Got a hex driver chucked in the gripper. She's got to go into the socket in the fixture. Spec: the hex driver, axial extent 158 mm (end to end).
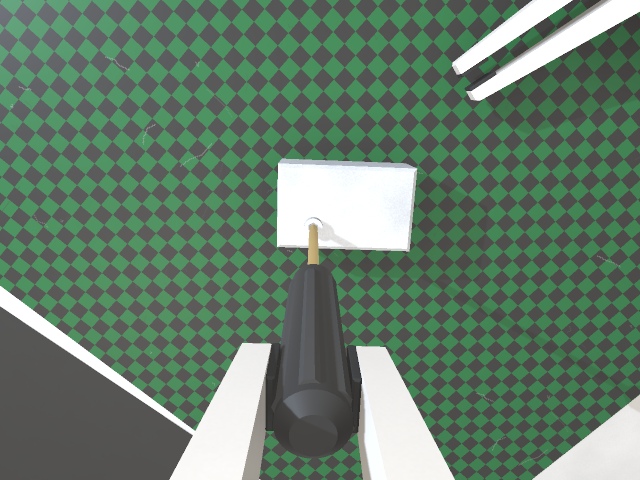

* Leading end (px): [313, 228]
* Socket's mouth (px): [313, 227]
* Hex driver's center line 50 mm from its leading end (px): [313, 256]
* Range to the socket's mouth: 23.1 cm
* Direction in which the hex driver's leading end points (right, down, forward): [-0.02, -0.26, 0.96]
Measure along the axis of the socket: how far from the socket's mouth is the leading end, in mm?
Can't tell exactly from nearly end-on: roughly 0 to 16 mm. A look from the side would help.
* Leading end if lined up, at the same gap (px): [313, 228]
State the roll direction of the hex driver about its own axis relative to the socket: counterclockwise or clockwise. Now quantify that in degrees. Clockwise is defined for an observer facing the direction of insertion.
Hard to tell from this view: somewhere between 5 degrees clockwise and 23 degrees counterclockwise. I'd look again from closer, or from another side.
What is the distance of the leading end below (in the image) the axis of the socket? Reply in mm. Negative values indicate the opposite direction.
0
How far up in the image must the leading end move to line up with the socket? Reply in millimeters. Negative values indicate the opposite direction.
0
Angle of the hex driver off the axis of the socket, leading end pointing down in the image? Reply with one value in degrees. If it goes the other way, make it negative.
0
